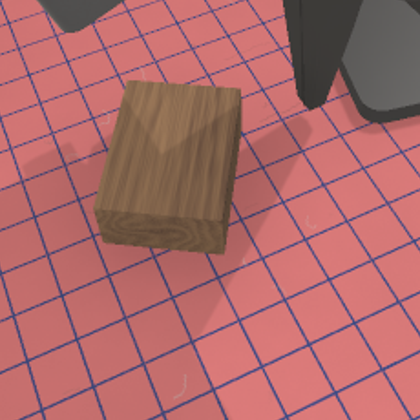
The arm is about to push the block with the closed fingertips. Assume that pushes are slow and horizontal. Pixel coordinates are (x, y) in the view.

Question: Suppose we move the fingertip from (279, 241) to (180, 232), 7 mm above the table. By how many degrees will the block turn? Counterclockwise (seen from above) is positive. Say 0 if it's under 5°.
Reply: -28
